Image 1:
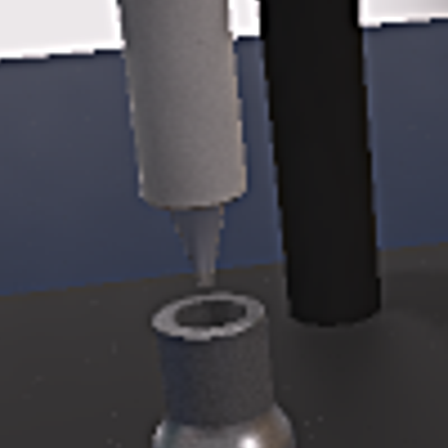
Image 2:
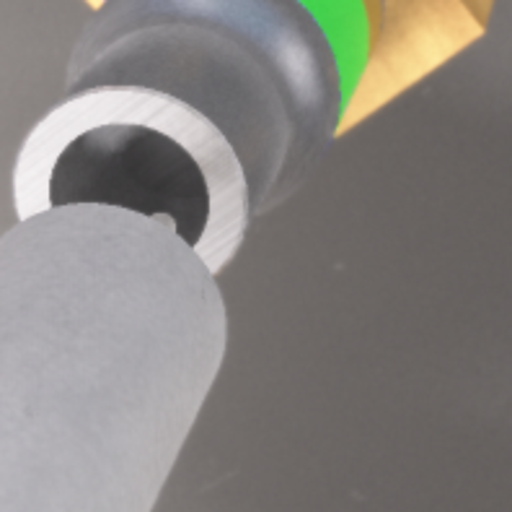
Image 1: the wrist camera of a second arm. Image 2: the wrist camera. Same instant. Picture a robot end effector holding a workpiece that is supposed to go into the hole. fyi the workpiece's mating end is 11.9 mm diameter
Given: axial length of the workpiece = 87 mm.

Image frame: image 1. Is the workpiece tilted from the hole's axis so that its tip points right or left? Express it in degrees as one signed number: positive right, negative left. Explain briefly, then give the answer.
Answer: Tip at [205, 284]
50 mm back along its center line: [176, 31]
If it were straight, that would be at [176, 31]
The difference has a component of 0.0 px right
At about 5.5 px/mm, that's 0.0 / 5.5 = 0.0 mm
Its tail end leans asin(0.0 / 50) = 0° that way
So: 0
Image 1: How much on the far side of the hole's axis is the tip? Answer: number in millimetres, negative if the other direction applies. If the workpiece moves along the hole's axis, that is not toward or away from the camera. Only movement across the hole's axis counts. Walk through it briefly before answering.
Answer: Image 1: tip at [205, 284], hole at [209, 313]
Image 2: tip at [162, 224], hole at [129, 198]
Let g be the gap along the axis, d the offset away from image 1's camera, and s the offset to the right in image 1
s ≈ -0.1 mm
In image 1 it looks 5.8 mm out along the axis: 0.93 g + 0.37 d = 5.8
In image 2 it looks 3.7 mm across the axis (right is positive): 0.89 d + 0.46 s = 3.7
Solving: g = 4.6 mm, d = 4.2 mm
So: 4.2
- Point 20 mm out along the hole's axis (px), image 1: [198, 216]
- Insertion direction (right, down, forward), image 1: [0.04, 0.91, 0.40]
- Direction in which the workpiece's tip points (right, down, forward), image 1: [0.04, 0.91, 0.40]
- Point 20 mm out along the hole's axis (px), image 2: [61, 292]
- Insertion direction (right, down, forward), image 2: [0.00, -0.31, 0.95]
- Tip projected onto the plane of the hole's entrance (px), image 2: [174, 205]
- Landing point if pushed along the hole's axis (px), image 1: [208, 306]
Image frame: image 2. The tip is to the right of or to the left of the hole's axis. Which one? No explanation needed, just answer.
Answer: Right
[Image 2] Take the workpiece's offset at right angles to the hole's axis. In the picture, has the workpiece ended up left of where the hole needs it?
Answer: No
